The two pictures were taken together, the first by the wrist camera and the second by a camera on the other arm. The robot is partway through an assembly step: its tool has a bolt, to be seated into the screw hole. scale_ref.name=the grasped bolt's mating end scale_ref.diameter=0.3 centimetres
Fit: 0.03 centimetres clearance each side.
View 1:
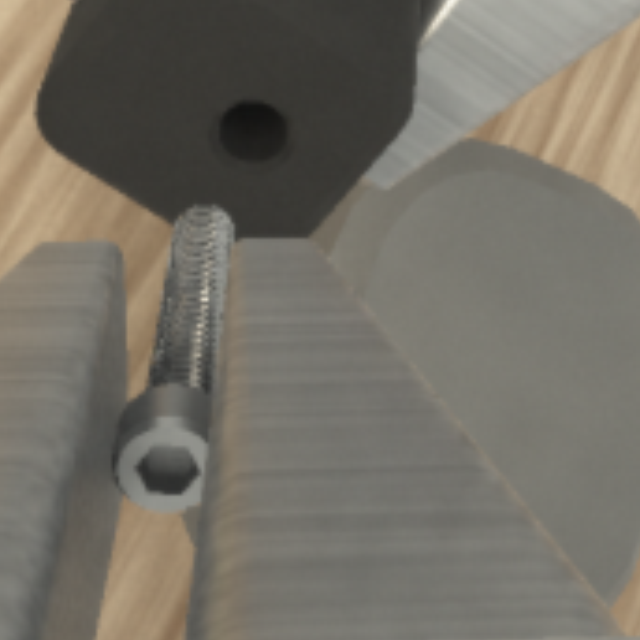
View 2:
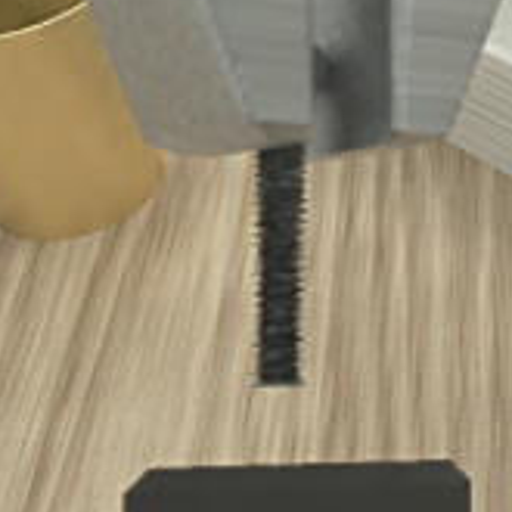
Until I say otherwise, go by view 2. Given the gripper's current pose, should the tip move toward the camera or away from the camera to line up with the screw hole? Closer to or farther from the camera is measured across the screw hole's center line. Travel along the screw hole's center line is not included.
Toward
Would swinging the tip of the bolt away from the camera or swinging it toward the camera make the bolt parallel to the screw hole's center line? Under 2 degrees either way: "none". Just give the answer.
Toward
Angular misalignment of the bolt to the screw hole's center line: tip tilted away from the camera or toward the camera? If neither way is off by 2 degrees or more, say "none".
Away
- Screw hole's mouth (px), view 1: (252, 136)
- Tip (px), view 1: (204, 230)
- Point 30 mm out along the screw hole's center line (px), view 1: (167, 585)
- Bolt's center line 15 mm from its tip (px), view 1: (174, 425)
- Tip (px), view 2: (277, 387)
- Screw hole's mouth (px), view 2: (270, 464)
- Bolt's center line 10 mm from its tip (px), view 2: (280, 194)
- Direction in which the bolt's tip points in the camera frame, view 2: [0.03, 0.98, -0.18]
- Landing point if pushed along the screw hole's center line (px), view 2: (276, 464)
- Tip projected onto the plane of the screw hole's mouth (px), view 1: (213, 185)
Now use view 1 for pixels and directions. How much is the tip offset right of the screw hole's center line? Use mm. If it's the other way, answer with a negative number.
-1.4
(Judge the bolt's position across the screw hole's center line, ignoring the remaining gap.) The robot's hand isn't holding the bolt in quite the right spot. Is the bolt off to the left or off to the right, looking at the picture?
It's off to the left.
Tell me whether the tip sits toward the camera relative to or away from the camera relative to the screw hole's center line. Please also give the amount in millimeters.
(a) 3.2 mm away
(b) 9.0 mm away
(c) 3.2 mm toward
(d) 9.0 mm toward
a
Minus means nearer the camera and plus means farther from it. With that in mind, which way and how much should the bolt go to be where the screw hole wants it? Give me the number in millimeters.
-3.2 mm
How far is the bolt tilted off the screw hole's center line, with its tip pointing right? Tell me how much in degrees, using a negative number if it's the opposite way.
-1.9
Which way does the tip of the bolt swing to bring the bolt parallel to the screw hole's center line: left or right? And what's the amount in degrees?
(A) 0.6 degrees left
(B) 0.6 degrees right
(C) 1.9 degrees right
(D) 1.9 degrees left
C
